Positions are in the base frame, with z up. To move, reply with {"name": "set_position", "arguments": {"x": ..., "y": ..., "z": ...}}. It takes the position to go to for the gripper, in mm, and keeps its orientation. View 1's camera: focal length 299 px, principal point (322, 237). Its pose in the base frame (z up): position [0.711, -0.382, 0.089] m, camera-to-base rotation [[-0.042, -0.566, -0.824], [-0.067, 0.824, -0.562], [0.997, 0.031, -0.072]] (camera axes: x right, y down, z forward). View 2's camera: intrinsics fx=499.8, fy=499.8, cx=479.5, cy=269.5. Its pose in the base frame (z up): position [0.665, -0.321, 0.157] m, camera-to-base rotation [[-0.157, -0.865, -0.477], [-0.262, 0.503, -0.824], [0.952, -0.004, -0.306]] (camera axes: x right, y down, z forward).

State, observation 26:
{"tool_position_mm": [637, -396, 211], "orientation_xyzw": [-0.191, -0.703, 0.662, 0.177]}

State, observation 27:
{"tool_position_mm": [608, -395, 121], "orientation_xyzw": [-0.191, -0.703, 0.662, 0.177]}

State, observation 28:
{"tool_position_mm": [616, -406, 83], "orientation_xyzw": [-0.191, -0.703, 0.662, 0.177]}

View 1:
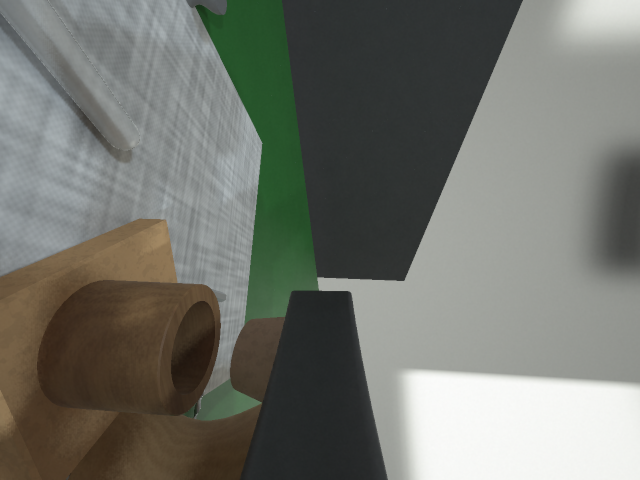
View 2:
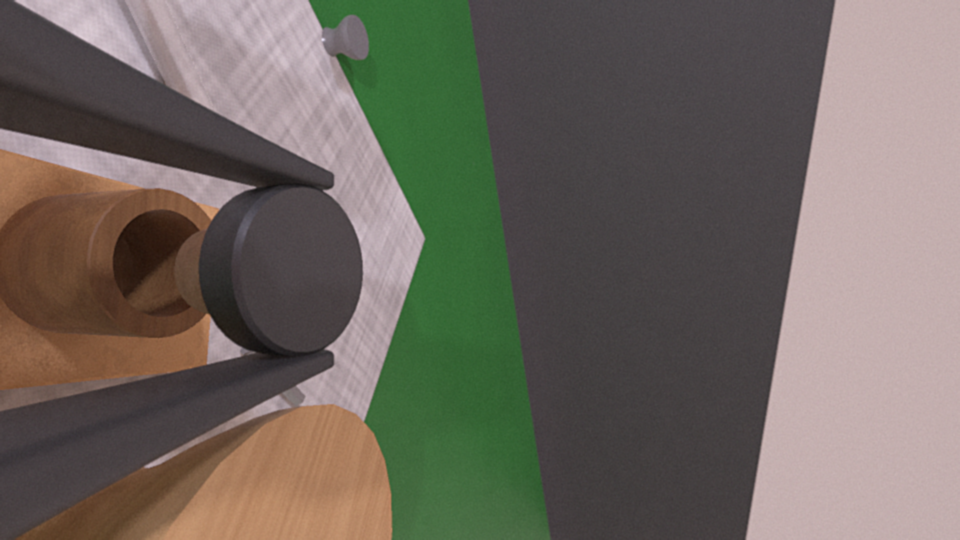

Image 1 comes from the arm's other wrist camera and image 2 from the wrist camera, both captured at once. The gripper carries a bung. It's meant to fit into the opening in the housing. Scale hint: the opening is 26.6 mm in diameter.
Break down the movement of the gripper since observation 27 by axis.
[8, -11, -38]

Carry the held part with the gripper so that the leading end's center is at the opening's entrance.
{"name": "set_position", "arguments": {"x": 618, "y": -407, "z": 68}}
